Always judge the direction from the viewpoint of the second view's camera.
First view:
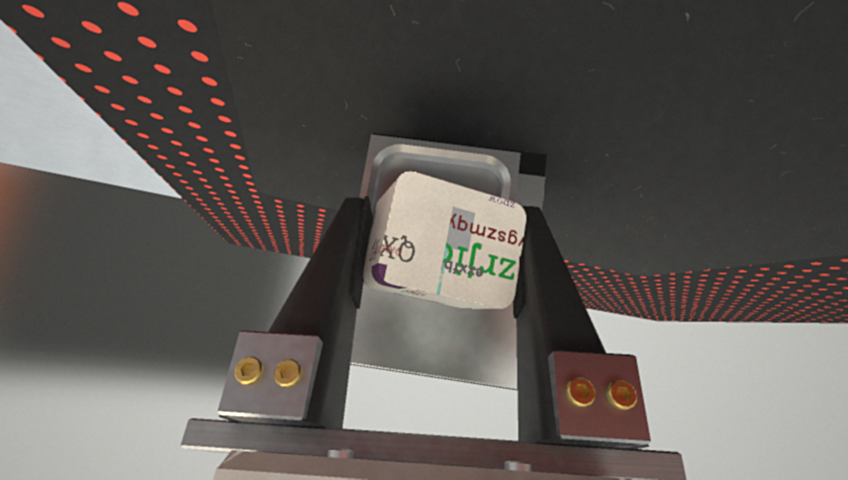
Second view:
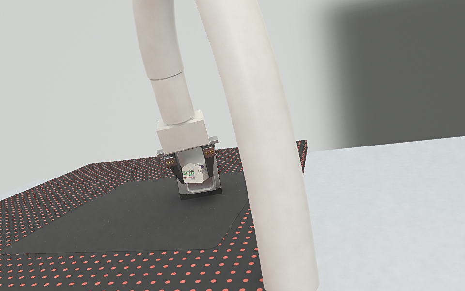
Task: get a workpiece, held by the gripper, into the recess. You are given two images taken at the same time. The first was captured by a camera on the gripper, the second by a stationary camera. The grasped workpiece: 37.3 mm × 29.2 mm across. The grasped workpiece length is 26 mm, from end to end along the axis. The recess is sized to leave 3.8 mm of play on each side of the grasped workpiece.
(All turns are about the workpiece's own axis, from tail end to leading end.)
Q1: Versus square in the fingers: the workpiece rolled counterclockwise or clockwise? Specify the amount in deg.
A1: 8° clockwise
